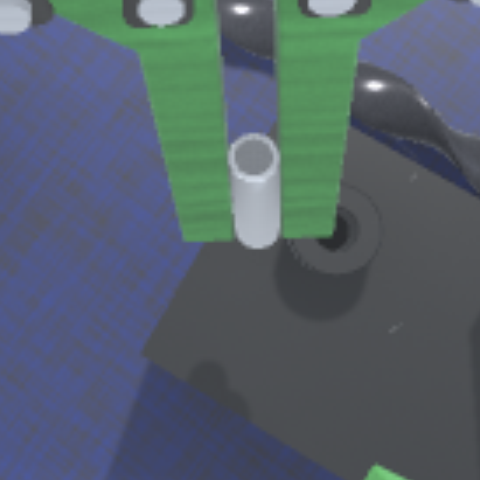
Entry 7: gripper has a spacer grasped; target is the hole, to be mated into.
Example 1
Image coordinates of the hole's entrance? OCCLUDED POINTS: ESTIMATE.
(336, 229)

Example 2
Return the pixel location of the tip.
(257, 227)

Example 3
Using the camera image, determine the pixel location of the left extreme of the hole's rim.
(314, 229)

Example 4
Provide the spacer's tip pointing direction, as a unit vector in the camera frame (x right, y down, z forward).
[0.11, 0.39, 0.91]

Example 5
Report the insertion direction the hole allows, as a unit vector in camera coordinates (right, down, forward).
[0.10, 0.14, 0.98]

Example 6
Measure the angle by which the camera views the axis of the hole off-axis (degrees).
3

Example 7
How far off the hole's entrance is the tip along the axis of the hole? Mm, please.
Can't tell exactly when looking along the axis: roughly 11 to 33 mm. A side view would help.

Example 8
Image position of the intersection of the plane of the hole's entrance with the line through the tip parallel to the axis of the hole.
(257, 229)

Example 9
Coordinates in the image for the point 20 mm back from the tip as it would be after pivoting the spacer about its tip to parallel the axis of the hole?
(257, 224)

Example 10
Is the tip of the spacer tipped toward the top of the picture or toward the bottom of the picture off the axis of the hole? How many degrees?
15° down

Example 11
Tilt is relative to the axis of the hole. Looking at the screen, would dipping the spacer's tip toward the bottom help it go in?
No

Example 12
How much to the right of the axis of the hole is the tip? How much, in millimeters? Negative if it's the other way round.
-12.4
